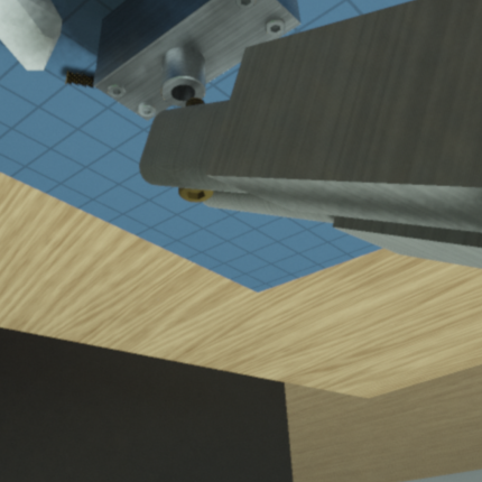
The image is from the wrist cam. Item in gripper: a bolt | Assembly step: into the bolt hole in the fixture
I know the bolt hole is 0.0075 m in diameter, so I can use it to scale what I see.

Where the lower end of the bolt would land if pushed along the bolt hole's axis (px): [195, 91]

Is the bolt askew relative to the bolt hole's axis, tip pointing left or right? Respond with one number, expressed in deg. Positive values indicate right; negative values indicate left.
0
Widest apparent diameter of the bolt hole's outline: 25 px
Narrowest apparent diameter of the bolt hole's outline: 17 px
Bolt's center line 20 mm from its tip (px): [195, 158]
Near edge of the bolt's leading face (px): [195, 96]
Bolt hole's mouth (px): [183, 92]
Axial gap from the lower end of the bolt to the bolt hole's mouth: 4.8 mm
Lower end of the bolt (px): [195, 103]

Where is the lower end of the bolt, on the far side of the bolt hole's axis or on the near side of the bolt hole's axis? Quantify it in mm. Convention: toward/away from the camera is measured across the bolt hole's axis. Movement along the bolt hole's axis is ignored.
Near side, 0.6 mm

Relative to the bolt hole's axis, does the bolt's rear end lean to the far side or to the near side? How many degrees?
0 degrees
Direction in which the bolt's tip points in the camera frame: [0.01, -0.81, 0.59]
